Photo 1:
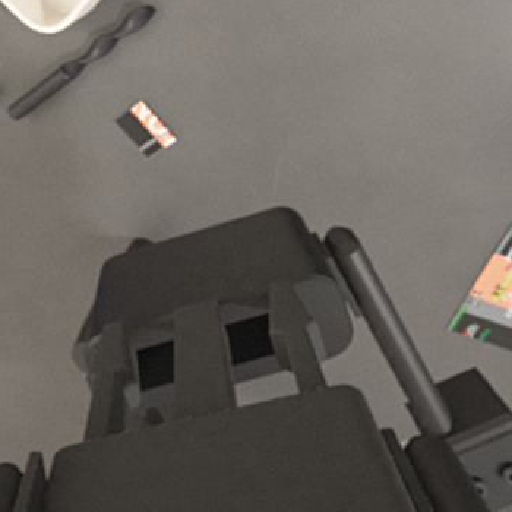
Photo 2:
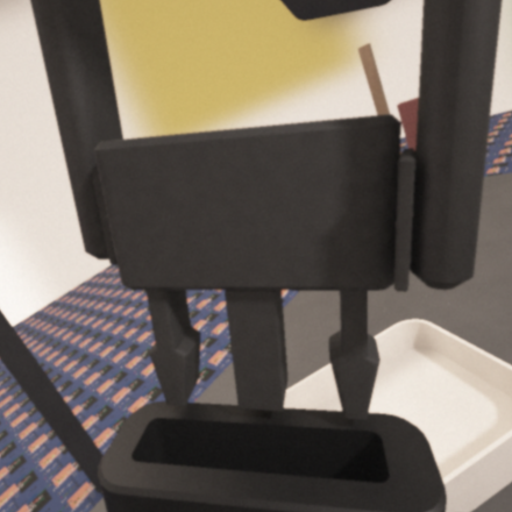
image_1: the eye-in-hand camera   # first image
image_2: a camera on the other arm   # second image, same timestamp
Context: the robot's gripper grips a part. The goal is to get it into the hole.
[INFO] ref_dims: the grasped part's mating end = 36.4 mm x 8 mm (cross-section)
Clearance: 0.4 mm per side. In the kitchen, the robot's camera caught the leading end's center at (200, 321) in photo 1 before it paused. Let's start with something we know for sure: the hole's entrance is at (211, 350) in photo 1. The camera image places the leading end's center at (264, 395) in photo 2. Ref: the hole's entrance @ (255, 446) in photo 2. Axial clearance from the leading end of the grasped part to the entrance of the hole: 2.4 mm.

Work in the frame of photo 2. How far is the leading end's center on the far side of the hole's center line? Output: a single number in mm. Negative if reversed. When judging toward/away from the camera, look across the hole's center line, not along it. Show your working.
Photo 2: leading end at (264, 395), hole at (255, 446)
Photo 1: leading end at (200, 321), hole at (211, 350)
Let g be the gap along the axis, d the offset away from photo 2's camera, and s the offset to the right in photo 2
s ≈ 2.1 mm
In photo 2 it looks 7.4 mm out along the axis: 0.7 g + 0.71 d - 0.02 s = 7.4
In photo 1 it looks -4.5 mm out along the axis: 0.68 g - 0.68 d - 0.29 s = -4.5
Solving: g = 2.4 mm, d = 8.1 mm
Final answer: 8.1
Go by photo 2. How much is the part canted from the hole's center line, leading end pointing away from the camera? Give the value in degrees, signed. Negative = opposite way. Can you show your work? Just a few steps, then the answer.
Leading end at (264, 395)
30 mm back along its center line: (248, 224)
If it were straight, that would be at (251, 224)
The difference has a component of 0.2 px further from the camera
At about 1.77 px/mm, that's 0.2 / 1.77 = 0.1 mm
Its rear end leans asin(0.1 / 30) = 0° that way
Final answer: 0
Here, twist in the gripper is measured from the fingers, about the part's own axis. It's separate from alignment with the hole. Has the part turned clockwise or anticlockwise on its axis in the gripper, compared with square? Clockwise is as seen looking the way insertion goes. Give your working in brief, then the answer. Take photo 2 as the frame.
Across its leading end, its midline runs from (174, 389) to (365, 401)
Square in the fingers, that would run from (182, 377) to (365, 416)
So it's rolled about 11° anticlockwise
Final answer: Anticlockwise
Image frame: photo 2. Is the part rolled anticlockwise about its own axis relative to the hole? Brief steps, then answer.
Across its leading end, its midline runs from (174, 389) to (365, 401)
Matched to the hole, that would run from (172, 391) to (365, 398)
So it's rolled about 2° clockwise
Final answer: No
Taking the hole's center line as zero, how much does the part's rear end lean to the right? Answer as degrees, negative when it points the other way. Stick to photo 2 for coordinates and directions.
-1
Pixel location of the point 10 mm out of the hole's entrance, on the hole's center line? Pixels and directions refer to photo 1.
(217, 399)
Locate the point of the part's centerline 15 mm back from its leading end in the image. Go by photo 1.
(206, 398)
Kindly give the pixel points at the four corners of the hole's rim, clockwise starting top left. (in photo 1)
(106, 358), (305, 301), (318, 342), (122, 396)
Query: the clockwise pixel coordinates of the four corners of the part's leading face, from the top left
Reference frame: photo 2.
(182, 375), (363, 384), (368, 420), (165, 405)
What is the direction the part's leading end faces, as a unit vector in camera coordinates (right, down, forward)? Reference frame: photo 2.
[0.09, 0.95, 0.29]
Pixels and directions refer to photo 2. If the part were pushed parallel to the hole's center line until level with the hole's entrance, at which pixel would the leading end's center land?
(265, 406)
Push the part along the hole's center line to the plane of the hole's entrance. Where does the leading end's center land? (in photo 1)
(199, 311)
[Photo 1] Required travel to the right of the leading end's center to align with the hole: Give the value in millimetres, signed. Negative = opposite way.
1.3
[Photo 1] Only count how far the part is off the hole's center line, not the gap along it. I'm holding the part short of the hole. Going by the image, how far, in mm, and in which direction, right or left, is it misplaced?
1.3 mm, left
